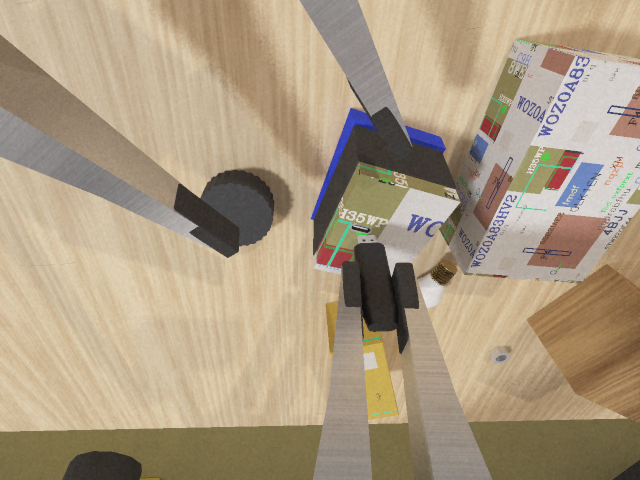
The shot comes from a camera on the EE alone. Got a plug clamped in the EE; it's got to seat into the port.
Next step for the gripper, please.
Swing the plug's back end 3° to the left, pivoting on its leading end. Twist it 17° clockwise, as seen from its back end. Shift the plug 2 mm to the left and 2 mm nearer to the camera. Then slide it straight in.
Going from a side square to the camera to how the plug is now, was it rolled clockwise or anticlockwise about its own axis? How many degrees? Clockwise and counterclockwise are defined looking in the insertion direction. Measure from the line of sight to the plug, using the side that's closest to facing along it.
13° clockwise
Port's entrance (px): [361, 228]
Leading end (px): [366, 236]
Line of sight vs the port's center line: 45°
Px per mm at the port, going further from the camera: 1.6
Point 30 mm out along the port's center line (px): [366, 282]
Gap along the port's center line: 3 mm
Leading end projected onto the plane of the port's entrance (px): [366, 231]
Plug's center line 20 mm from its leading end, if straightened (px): [370, 271]
